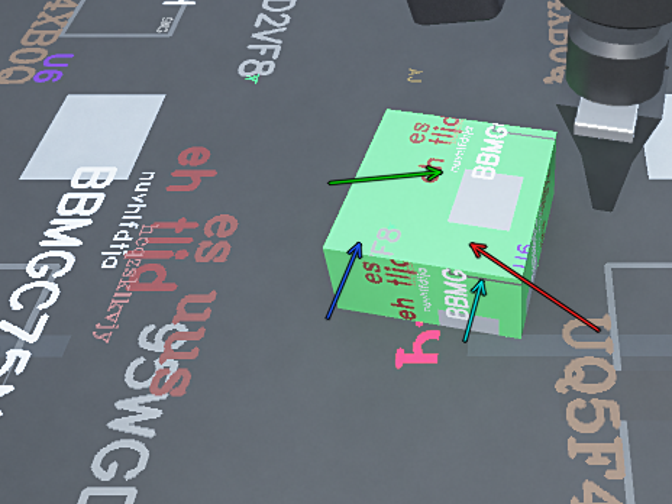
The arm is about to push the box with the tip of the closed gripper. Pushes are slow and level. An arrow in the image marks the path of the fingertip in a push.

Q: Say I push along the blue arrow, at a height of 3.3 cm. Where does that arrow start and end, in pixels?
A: From (327, 318) to (359, 244)

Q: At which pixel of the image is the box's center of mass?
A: (450, 217)

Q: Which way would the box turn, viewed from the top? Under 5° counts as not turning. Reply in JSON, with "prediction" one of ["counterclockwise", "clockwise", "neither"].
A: {"prediction": "clockwise"}
